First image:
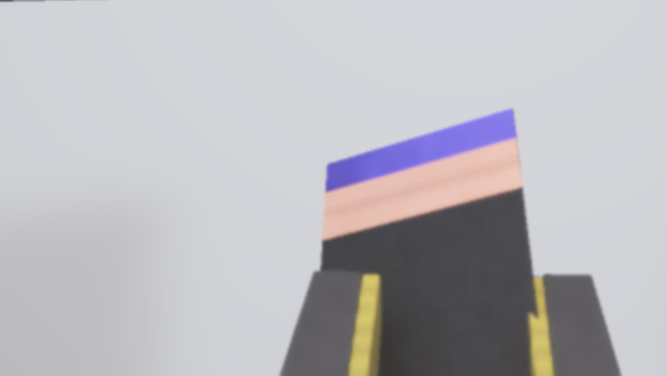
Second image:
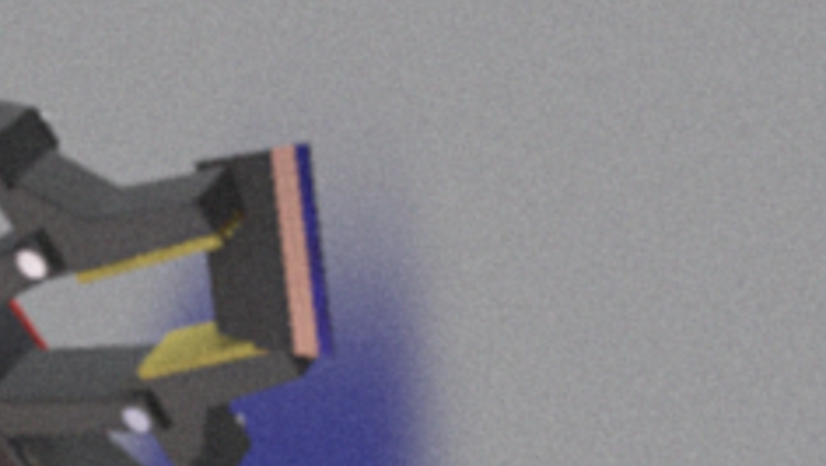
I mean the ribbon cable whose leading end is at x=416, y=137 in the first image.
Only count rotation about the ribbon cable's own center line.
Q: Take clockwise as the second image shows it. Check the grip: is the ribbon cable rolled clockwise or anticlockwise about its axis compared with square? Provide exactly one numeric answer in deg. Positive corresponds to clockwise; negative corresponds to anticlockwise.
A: 28
